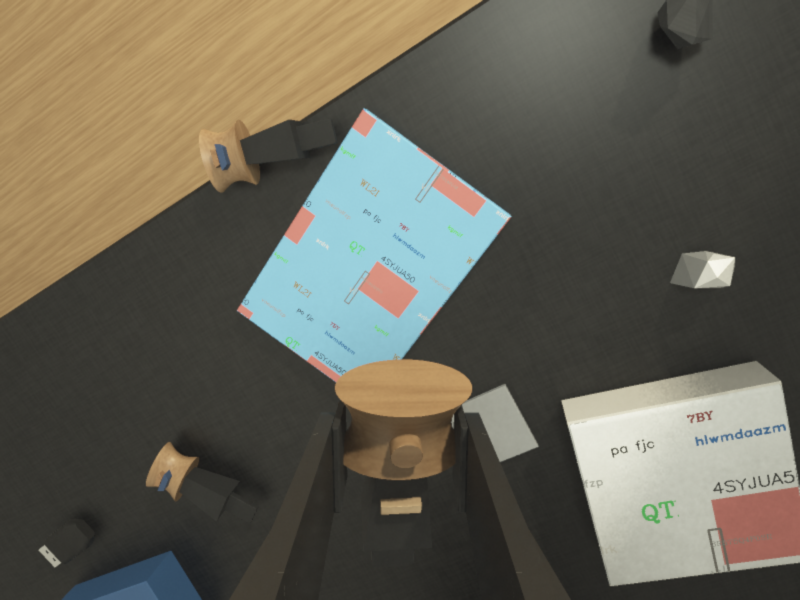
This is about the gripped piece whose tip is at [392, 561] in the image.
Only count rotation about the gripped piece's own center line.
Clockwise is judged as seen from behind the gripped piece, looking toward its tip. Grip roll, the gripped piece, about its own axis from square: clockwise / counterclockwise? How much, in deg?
counterclockwise, 6 degrees
